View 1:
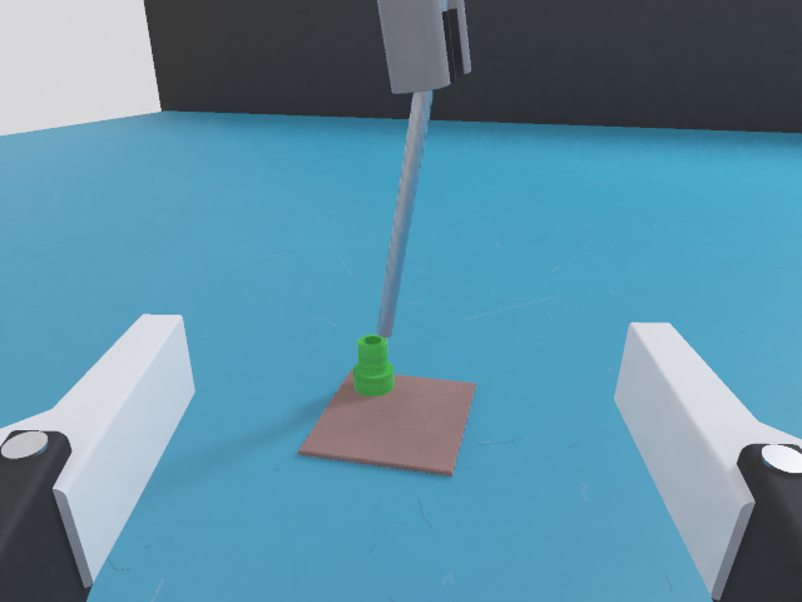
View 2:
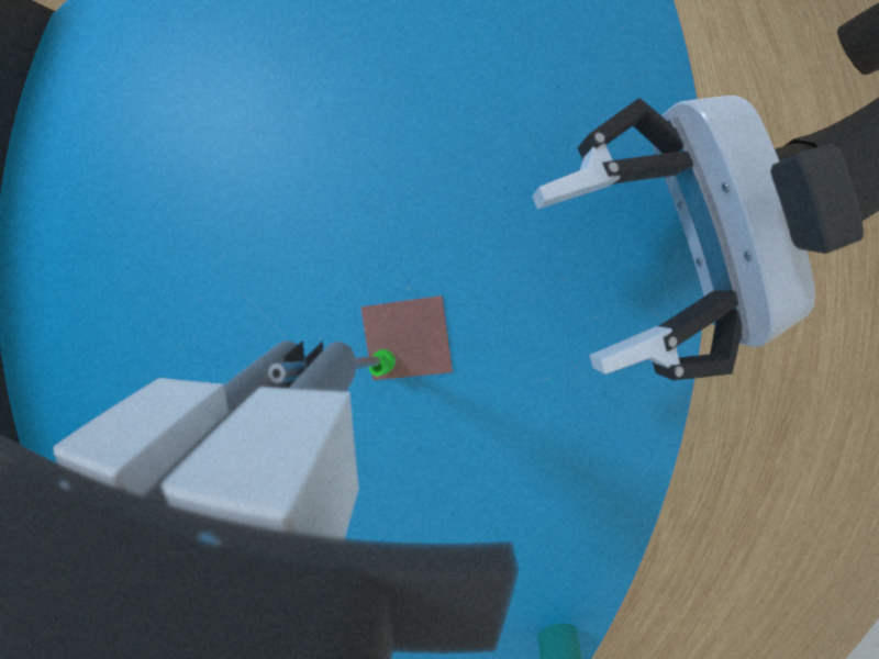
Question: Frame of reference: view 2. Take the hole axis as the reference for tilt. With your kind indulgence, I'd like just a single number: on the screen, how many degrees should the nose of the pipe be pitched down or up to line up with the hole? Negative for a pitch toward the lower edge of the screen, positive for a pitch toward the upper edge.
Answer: +11°
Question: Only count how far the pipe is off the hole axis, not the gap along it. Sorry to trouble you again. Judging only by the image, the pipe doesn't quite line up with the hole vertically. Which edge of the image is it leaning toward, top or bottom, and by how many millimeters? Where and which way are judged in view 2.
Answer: Top, 5.0 mm
